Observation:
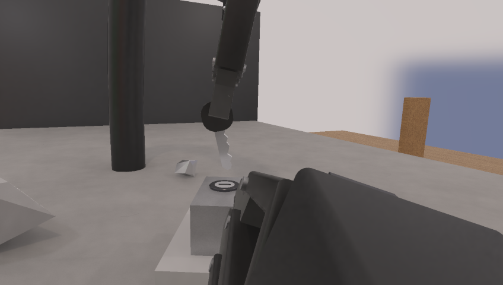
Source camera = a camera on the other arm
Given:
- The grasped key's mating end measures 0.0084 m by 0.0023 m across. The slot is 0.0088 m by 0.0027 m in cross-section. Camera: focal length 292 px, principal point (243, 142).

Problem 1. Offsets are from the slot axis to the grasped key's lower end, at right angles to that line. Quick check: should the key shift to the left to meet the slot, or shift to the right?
It should shift to the left.
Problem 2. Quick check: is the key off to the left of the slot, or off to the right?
It's off to the right.
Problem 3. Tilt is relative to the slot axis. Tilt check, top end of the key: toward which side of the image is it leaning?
Left
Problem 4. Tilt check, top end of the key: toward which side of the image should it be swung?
Right
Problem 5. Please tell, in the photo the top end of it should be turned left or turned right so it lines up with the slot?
right
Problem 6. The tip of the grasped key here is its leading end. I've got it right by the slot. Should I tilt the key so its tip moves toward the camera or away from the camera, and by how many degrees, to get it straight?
Tip toward the camera, 10°
